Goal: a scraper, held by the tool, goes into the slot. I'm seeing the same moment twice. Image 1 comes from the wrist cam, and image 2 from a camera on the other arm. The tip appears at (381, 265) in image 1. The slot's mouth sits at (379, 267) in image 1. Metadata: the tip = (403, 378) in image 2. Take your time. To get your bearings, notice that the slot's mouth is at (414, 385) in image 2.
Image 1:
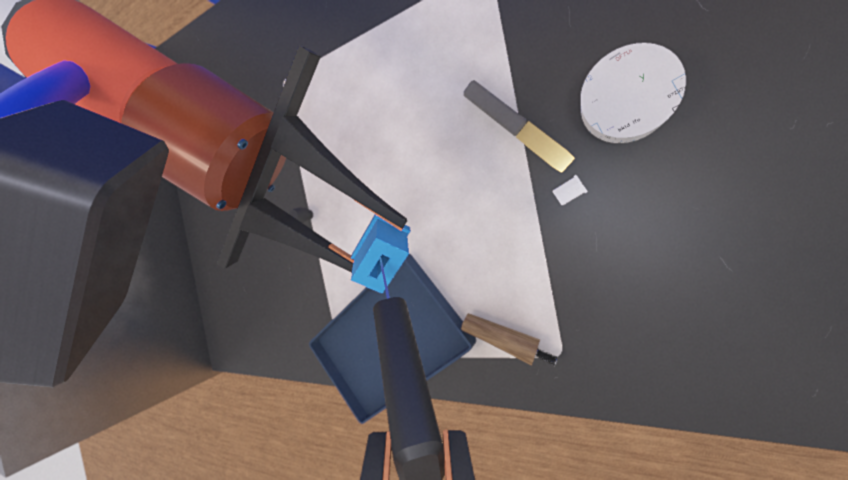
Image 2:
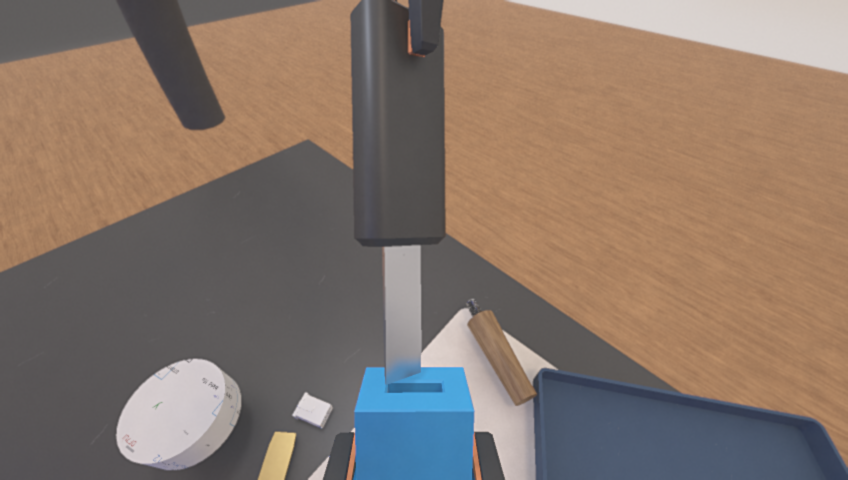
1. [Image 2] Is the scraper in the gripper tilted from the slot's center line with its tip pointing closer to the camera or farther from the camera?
Closer

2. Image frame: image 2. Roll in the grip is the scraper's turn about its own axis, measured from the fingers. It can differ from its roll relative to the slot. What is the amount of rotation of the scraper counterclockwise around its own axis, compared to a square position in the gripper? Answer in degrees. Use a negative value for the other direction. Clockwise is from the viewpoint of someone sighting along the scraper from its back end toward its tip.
+6

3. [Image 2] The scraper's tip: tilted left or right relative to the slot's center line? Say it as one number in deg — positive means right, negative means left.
+1

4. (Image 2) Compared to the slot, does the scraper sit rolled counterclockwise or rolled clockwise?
Counterclockwise

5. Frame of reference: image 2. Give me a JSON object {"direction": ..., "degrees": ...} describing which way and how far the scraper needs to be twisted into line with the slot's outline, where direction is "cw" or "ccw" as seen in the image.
{"direction": "cw", "degrees": 37}

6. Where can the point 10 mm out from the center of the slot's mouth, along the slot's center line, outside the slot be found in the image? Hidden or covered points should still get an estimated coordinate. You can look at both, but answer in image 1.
(378, 279)

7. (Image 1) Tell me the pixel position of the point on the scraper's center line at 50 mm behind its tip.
(398, 348)

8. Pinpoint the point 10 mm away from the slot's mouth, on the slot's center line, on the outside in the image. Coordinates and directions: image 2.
(415, 350)

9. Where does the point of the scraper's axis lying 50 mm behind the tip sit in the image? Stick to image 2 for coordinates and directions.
(401, 181)

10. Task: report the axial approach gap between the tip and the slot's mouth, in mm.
2.3 mm

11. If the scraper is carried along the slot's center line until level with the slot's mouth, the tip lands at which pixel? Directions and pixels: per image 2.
(403, 386)

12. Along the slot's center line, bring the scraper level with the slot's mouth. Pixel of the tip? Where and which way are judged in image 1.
(382, 263)
